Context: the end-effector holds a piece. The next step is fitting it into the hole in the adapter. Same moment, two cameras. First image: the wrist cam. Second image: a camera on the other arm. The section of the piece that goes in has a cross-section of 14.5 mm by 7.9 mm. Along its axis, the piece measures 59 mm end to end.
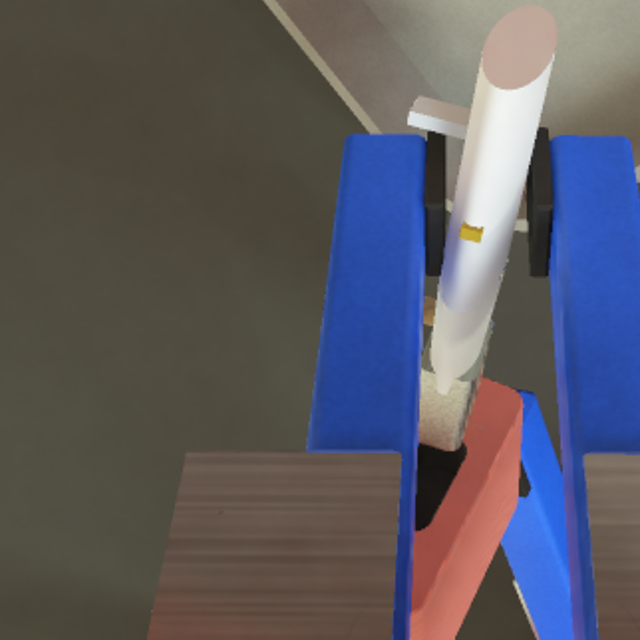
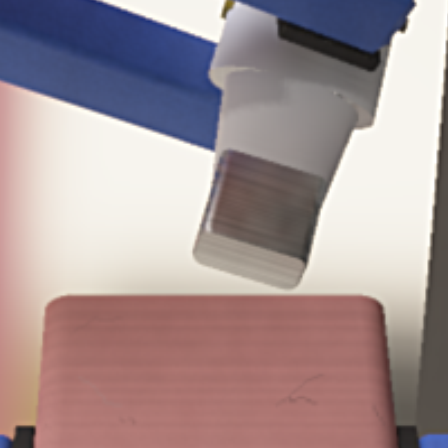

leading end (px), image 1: [442, 412]
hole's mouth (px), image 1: [417, 475]
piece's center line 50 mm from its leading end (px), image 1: [506, 114]
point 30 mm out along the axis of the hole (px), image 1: [411, 348]
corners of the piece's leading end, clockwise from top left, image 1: [429, 374], [477, 388], [456, 453], [404, 438]
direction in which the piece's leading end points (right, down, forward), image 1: [-0.17, 0.84, 0.52]
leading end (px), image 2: [248, 261]
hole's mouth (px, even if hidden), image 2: [212, 341]
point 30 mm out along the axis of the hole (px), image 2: [210, 164]
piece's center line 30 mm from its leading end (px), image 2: [294, 88]
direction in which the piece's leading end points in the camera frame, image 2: [-0.23, 0.85, -0.47]
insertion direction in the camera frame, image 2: [0.00, 0.84, -0.55]
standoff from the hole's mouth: 11.0 mm
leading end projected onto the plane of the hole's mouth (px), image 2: [250, 331]
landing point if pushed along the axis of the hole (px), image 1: [443, 456]

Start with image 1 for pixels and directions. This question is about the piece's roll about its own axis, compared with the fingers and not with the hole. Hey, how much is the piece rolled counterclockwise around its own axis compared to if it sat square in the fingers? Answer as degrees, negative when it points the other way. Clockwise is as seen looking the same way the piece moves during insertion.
-13

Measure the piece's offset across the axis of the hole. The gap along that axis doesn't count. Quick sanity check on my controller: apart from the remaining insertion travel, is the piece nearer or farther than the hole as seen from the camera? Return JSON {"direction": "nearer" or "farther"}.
{"direction": "farther"}

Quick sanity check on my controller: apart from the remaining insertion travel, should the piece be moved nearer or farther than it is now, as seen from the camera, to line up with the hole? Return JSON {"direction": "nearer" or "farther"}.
{"direction": "nearer"}

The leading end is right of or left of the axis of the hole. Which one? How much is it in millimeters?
right, 4.0 mm

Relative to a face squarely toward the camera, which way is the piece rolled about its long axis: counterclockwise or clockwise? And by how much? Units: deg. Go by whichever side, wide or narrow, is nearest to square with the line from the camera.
clockwise, 5°

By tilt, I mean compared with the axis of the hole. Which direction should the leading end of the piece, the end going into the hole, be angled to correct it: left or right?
right

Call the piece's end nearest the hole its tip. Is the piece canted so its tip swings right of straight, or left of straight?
Left

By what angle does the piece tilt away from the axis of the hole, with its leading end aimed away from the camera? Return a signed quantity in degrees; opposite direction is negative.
-10

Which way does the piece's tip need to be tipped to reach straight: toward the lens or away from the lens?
Away from the lens, by 10°.

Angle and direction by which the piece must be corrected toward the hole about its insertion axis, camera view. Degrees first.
11° clockwise

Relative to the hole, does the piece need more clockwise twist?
Yes.
